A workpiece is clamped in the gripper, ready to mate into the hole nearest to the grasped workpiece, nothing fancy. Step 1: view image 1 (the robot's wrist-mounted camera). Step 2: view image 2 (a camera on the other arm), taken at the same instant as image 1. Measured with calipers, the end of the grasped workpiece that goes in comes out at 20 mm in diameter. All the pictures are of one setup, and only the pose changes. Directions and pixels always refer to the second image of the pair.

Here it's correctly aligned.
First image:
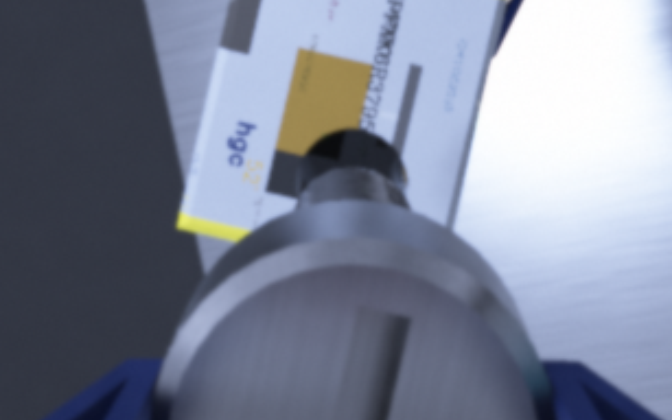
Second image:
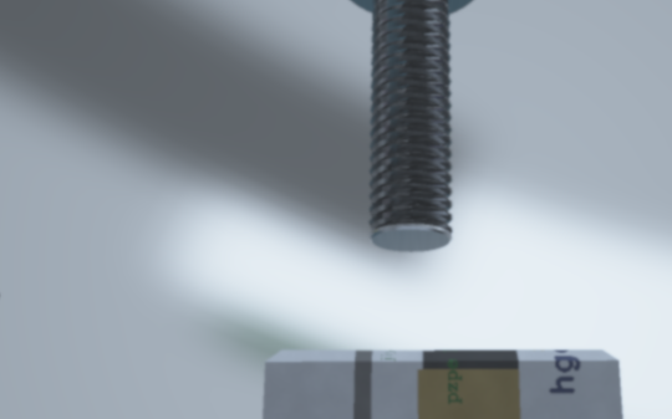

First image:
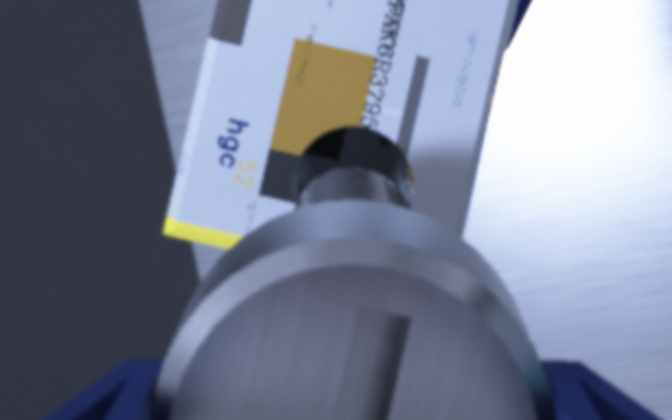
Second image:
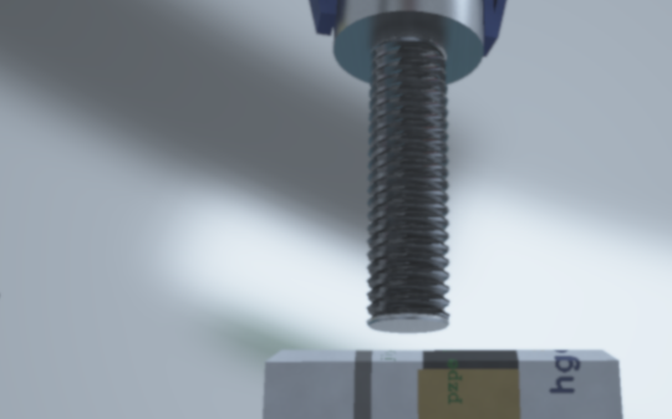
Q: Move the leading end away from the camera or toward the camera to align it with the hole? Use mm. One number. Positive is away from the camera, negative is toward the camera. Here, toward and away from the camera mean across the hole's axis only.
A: -3

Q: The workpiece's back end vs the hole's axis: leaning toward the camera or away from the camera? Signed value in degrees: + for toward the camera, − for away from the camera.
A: 0

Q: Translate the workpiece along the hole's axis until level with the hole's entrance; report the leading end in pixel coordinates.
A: (408, 394)

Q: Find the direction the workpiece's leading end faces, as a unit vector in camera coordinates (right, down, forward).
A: [0.01, 0.97, -0.25]

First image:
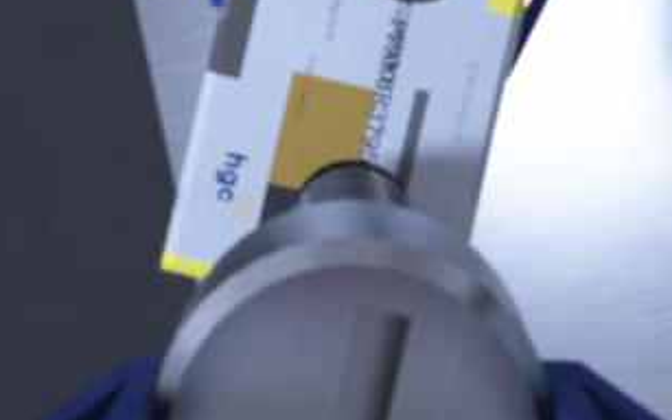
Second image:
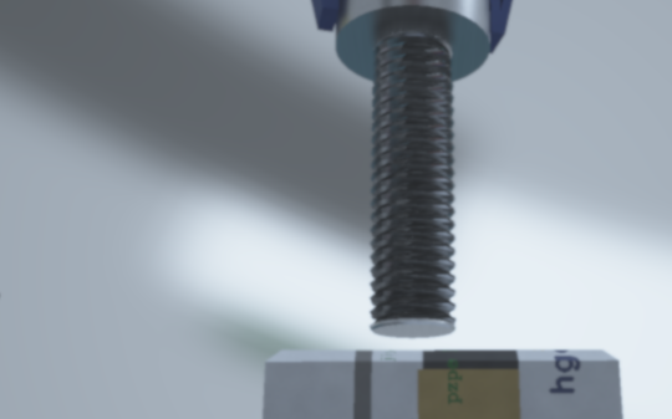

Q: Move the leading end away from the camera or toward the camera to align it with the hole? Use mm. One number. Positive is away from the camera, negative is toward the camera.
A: 2

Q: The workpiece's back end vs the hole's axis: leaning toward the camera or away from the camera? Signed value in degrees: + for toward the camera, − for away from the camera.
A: 0

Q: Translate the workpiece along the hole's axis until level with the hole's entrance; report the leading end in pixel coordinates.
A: (413, 391)

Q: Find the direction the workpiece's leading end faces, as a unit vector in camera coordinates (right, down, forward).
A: [0.01, 0.97, -0.25]

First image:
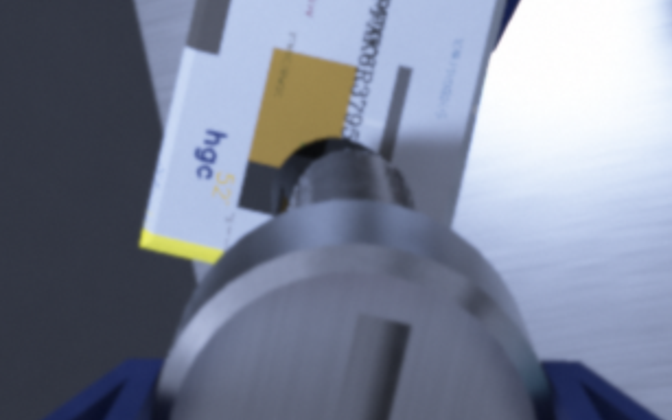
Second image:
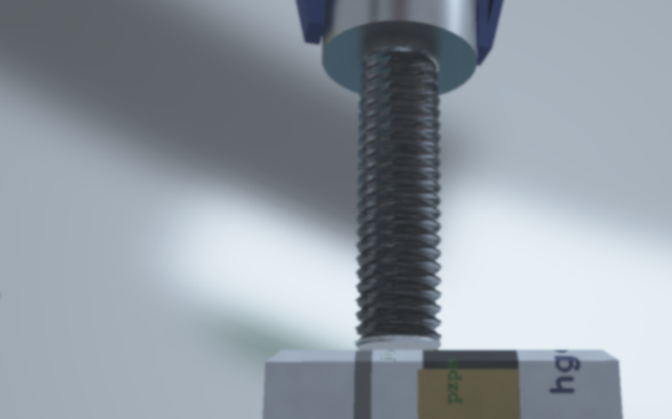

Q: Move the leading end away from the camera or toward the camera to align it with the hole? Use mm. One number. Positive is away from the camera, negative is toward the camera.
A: 1

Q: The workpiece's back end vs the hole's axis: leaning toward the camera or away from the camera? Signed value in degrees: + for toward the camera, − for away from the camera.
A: 0

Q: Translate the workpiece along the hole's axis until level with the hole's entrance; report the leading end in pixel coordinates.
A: (398, 392)

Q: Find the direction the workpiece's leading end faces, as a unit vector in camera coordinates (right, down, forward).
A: [0.01, 0.97, -0.25]
